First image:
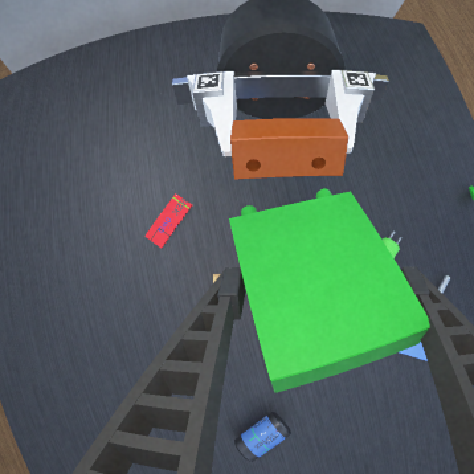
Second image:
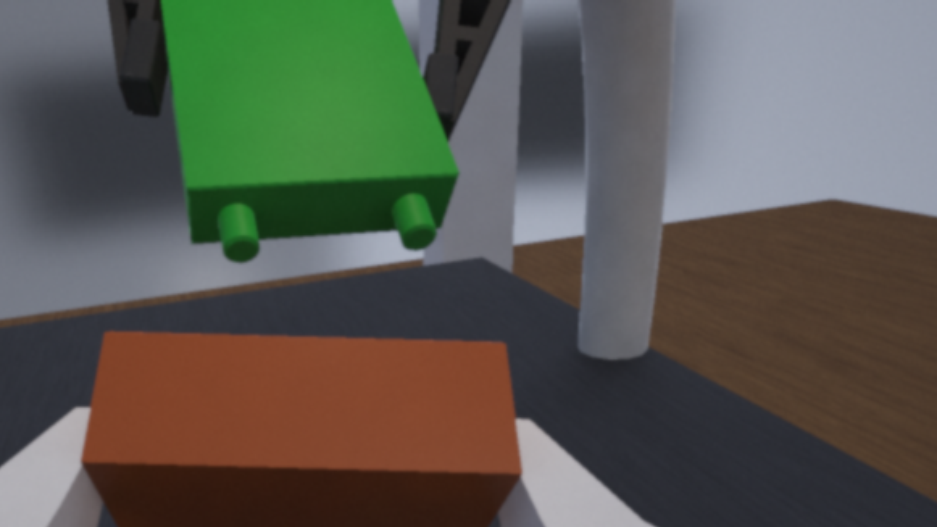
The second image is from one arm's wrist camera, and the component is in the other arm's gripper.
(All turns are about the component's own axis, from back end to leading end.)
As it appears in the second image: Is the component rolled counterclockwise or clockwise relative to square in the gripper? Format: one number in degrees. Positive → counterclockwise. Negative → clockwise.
-2
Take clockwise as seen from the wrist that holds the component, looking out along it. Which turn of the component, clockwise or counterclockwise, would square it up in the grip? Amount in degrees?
2 deg clockwise
